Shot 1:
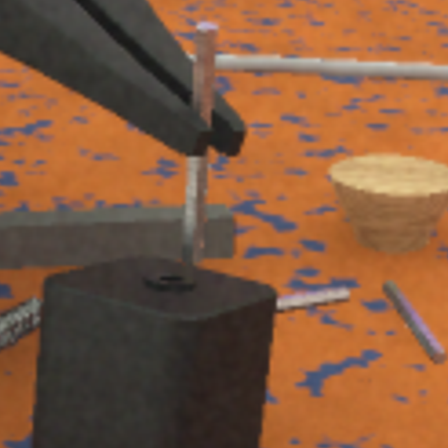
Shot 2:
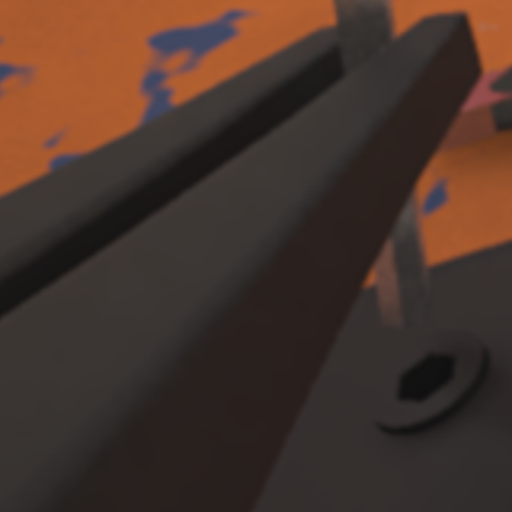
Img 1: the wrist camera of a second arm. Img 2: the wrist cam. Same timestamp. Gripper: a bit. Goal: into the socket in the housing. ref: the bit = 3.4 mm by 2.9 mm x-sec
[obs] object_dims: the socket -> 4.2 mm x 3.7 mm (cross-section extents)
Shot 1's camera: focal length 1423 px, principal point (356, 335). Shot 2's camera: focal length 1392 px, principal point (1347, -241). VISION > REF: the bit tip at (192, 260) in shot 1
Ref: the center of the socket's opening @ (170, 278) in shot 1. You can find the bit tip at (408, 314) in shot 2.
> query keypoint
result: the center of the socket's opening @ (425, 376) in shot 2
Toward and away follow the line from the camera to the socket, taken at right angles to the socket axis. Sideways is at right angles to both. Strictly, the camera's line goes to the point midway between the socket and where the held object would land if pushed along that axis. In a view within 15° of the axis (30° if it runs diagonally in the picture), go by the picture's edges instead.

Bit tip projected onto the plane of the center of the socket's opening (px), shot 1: (189, 282)
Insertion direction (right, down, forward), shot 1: [-0.13, 0.96, 0.26]
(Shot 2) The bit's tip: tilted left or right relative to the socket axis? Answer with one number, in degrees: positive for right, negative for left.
-17
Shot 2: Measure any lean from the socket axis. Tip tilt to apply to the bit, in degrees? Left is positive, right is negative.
-17°
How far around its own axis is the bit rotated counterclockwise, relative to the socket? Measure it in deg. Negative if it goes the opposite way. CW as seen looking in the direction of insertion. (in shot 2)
0
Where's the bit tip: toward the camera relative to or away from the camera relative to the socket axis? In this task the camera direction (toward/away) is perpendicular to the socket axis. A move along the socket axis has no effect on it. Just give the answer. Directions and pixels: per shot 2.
Away
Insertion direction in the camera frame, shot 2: [0.05, 0.82, 0.57]
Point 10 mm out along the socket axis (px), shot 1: (176, 213)
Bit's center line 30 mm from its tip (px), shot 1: (204, 72)
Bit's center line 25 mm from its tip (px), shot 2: (367, 34)
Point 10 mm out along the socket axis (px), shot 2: (364, 295)
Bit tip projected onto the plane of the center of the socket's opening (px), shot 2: (427, 340)
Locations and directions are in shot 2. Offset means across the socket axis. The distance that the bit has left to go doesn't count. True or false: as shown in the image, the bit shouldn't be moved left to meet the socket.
False
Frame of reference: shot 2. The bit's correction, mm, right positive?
-1 mm
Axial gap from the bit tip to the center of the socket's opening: 3 mm
